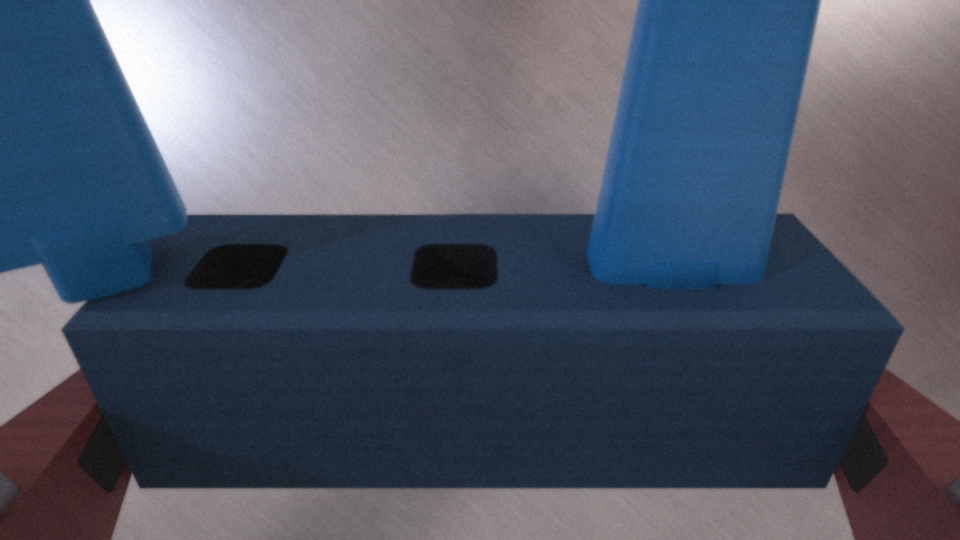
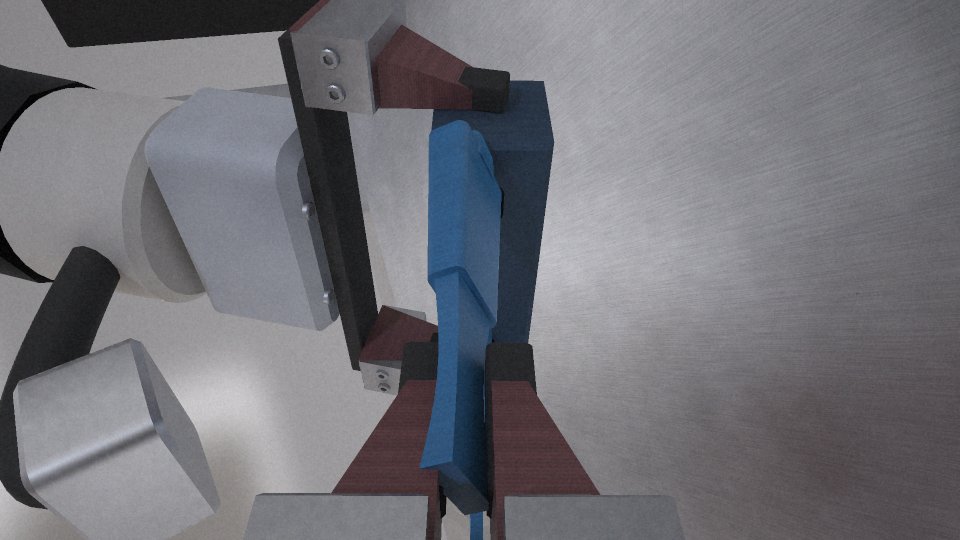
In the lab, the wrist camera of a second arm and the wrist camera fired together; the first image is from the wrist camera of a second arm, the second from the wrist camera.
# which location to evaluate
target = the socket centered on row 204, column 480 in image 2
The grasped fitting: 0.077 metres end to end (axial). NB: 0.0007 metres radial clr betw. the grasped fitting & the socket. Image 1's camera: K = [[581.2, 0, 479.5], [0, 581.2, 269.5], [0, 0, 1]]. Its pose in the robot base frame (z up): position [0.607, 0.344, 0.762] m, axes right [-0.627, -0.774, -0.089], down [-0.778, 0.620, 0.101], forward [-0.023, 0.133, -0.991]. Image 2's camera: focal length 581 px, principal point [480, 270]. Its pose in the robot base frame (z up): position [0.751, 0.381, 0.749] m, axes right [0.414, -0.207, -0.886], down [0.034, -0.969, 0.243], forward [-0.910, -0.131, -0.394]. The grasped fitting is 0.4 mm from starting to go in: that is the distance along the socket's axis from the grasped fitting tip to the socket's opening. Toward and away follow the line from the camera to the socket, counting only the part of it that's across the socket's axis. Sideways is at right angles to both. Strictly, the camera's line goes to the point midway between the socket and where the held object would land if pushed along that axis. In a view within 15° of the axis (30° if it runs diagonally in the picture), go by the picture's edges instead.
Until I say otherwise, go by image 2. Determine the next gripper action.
Tilt the grasped fitting's tail end 3 degrees away from the camera, pivoting on its tip. Twist it 25 degrees clockwise, as seen from its tail end. Move the grasped fitting 3.2 mm right and 14.5 mm away from the camera. Then guide it straight in.

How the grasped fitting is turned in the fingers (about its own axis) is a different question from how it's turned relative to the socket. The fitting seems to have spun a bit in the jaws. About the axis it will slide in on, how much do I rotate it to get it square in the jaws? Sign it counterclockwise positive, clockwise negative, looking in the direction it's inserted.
-25°

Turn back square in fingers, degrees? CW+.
+25°
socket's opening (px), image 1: [238, 265]
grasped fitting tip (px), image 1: [110, 277]
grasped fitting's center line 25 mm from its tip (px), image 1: [11, 67]
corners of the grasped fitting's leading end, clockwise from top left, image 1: [73, 269], [151, 251], [149, 285], [62, 306]
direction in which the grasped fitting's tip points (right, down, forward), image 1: [0.05, 0.84, 0.54]
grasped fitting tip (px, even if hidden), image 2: [466, 152]
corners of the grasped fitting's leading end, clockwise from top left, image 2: [438, 143], [477, 127], [494, 162], [456, 176]
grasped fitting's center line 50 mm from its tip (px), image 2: [462, 321]
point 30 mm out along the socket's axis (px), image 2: [481, 298]
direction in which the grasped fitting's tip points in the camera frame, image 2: [0.00, -0.67, 0.74]
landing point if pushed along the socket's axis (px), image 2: [466, 151]
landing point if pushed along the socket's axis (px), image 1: [111, 279]
